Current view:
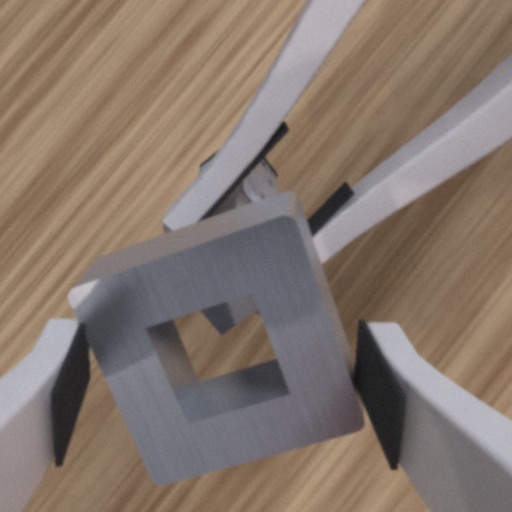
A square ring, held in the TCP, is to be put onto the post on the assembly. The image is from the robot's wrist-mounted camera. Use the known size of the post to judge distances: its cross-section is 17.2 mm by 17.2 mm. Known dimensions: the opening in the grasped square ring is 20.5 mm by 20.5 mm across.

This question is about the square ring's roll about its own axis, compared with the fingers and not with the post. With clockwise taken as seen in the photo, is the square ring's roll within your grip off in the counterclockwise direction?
Yes

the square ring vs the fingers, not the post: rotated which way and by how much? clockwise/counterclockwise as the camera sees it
counterclockwise, 21.9°

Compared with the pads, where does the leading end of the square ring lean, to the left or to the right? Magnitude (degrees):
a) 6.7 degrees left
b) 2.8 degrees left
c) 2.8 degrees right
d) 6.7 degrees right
d

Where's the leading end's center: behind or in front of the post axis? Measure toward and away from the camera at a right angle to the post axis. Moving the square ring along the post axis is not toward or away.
Behind

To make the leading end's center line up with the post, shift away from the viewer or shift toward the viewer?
Toward

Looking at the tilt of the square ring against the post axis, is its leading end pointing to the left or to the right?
Right

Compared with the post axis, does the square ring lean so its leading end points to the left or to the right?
Right

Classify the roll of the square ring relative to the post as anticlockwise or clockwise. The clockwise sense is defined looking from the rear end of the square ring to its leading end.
Clockwise
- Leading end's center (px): (228, 323)
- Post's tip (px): (227, 281)
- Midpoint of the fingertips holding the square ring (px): (222, 349)
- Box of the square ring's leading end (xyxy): [89, 187, 362, 441]
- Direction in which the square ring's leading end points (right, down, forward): [0.11, -0.43, 0.90]
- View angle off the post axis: 17.1 degrees
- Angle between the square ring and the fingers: 7.3 degrees
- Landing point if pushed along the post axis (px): (229, 305)
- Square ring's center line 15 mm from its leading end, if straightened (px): (225, 351)
